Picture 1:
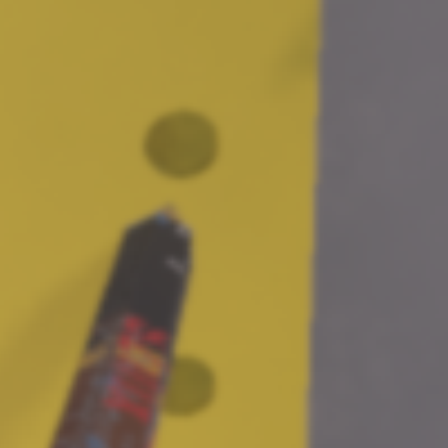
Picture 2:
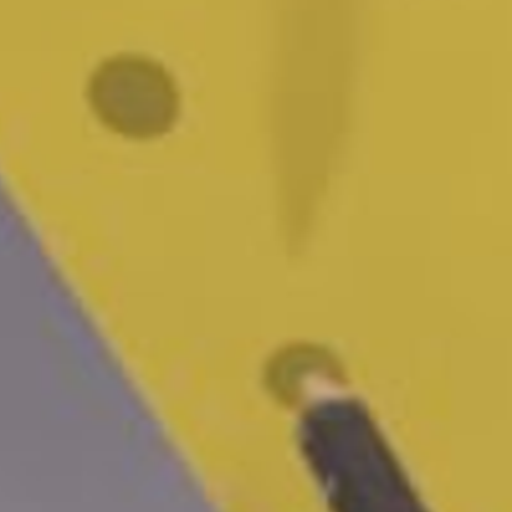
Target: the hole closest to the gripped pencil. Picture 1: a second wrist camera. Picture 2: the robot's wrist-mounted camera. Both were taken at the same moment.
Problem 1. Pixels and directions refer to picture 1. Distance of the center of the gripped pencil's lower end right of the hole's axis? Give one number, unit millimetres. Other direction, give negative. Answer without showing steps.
-2.7
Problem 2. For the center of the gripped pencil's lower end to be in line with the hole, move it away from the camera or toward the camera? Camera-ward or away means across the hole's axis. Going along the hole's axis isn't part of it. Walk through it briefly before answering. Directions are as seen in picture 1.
Picture 1: leading end at [170, 206], hole at [181, 144]
Picture 2: leading end at [303, 371], hole at [304, 381]
Let g be the gap along the axis, d the offset away from picture 1's camera, and s the offset to the right in picture 1
s ≈ -2.7 mm
In picture 1 it looks 6.0 mm out along the axis: 0.36 g + 0.93 d + 0.02 s = 6.0
In picture 2 it looks -0.8 mm out along the axis: 0.35 g - 0.7 d + 0.62 s = -0.8
Solving: g = 8.7 mm, d = 3.1 mm
Final answer: toward
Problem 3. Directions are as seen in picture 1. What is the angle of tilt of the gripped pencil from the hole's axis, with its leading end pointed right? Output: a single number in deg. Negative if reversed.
+8
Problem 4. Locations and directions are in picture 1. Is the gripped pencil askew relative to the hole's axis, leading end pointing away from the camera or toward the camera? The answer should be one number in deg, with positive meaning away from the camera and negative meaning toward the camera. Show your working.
Leading end at [170, 206]
50 mm back along its center line: [121, 379]
If it were straight, that would be at [225, 438]
The difference has a component of 73.0 px toward the camera
At about 11.04 px/mm, that's 73.0 / 11.04 = 6.6 mm
Its rear end leans asin(6.6 / 50) = 8° that way, so its leading end points away from the camera
Final answer: +8
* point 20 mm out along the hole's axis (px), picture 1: [201, 214]
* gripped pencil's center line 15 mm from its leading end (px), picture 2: [338, 436]
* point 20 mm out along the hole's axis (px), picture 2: [305, 465]
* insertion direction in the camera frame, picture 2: [-0.13, -0.47, 0.87]
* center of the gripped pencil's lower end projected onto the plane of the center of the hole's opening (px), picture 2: [302, 338]
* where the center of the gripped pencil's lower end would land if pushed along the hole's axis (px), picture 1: [163, 177]
